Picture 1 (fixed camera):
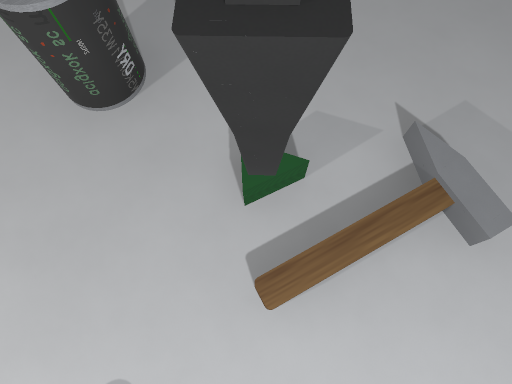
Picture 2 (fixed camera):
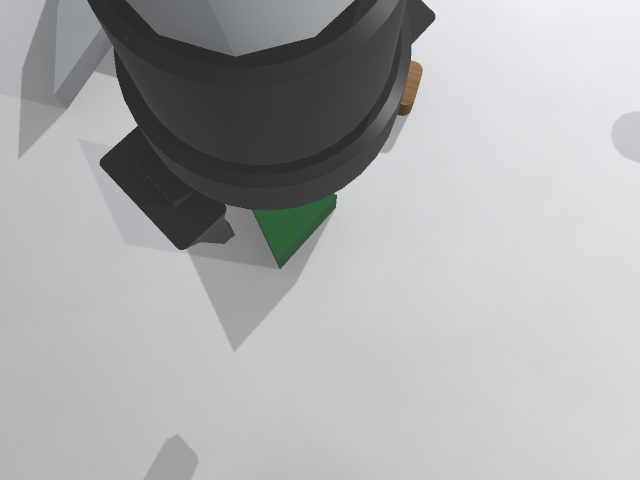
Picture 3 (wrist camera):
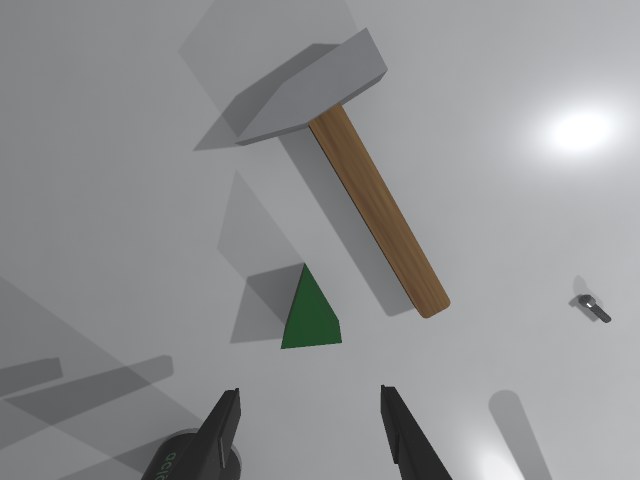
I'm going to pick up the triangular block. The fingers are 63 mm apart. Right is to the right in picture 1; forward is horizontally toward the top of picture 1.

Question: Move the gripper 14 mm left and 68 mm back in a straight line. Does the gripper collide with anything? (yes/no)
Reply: no
